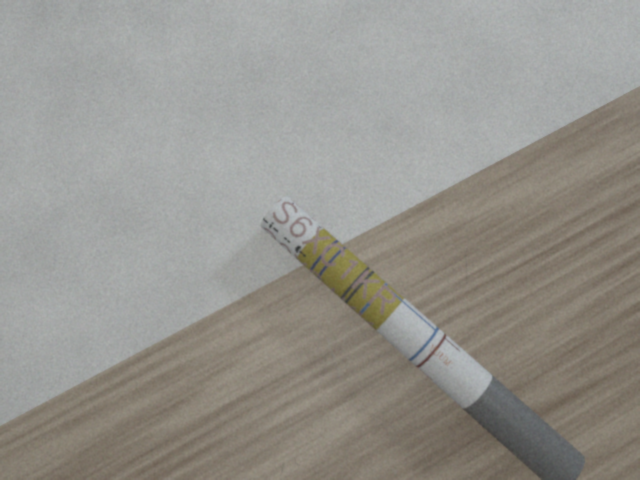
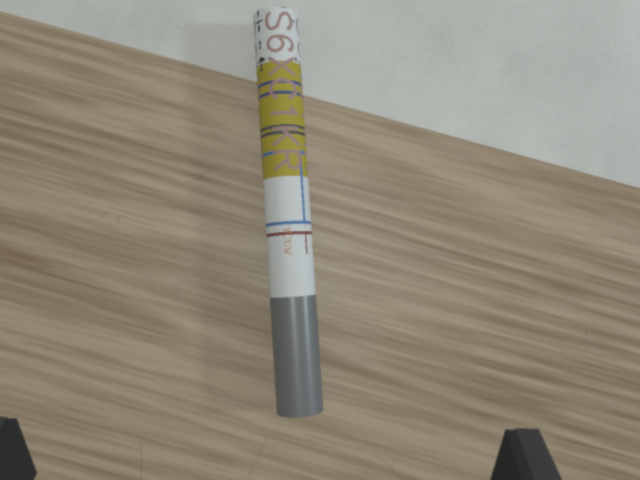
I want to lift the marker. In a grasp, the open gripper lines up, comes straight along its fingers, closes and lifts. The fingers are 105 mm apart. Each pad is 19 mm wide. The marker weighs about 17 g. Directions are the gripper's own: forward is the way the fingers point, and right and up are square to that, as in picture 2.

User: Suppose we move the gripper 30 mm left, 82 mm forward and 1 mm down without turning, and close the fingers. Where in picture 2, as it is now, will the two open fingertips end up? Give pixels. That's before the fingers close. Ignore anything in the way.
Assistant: (46, 248) and (347, 256)

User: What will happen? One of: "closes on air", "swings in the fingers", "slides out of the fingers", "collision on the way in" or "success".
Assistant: success

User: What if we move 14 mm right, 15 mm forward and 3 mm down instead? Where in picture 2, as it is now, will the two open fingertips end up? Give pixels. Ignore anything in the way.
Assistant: (113, 401) and (532, 411)

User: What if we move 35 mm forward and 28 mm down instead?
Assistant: (102, 410) and (448, 418)
